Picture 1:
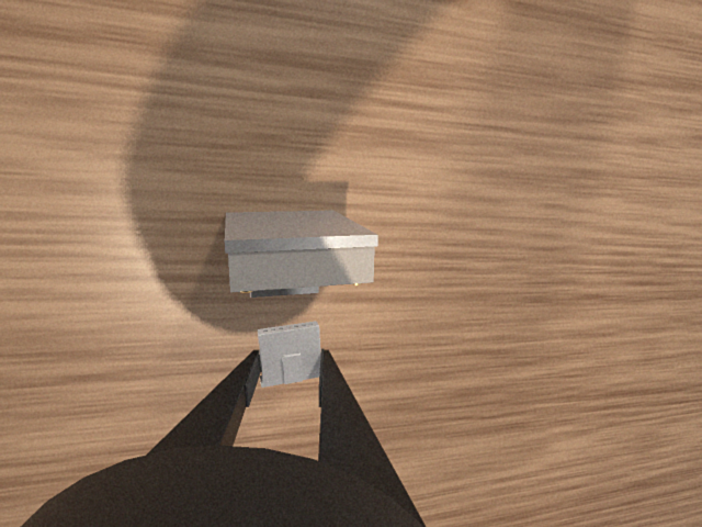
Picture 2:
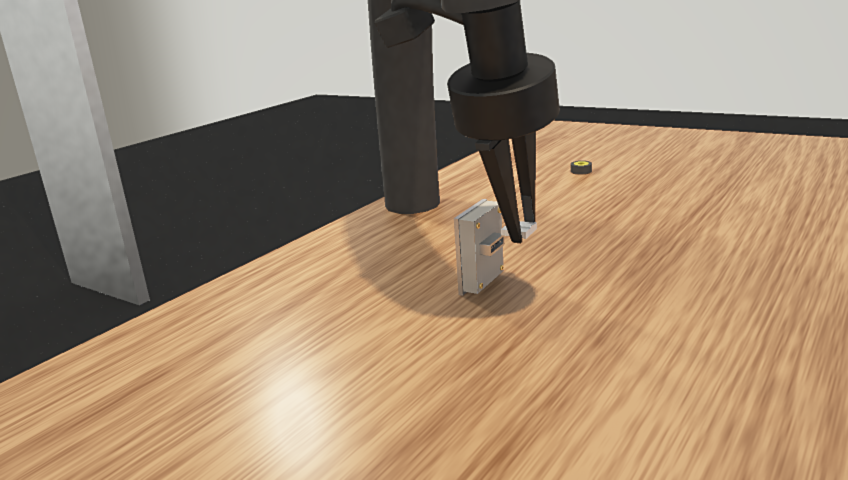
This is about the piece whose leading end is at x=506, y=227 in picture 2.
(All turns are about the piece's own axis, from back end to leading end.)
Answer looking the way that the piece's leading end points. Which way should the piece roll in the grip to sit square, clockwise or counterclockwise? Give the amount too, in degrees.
Counterclockwise, 14 deg
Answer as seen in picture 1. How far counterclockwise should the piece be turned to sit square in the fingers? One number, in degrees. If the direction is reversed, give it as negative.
-14
